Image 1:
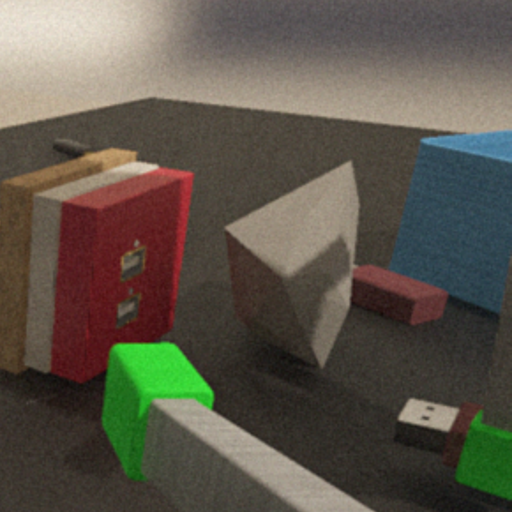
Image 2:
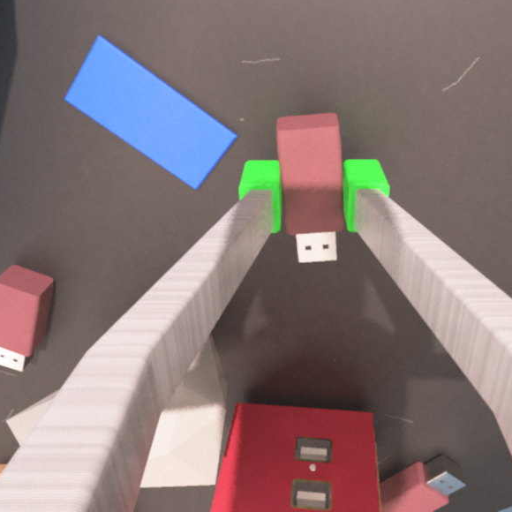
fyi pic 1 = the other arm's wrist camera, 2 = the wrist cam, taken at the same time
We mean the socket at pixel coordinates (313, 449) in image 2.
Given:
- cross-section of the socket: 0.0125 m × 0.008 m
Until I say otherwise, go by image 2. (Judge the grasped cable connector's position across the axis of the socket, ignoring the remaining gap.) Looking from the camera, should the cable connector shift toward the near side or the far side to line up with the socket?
Near side
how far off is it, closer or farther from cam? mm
farther, 8.7 mm
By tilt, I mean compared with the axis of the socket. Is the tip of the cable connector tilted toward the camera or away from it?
away
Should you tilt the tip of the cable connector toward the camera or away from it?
toward
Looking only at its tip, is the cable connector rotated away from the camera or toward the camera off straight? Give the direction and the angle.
Away from the camera, 3°
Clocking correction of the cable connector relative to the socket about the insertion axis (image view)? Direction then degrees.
CW 5 deg
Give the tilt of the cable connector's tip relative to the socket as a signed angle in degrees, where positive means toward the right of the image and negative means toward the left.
+4°
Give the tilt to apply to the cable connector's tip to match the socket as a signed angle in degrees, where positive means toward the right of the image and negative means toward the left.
-4°
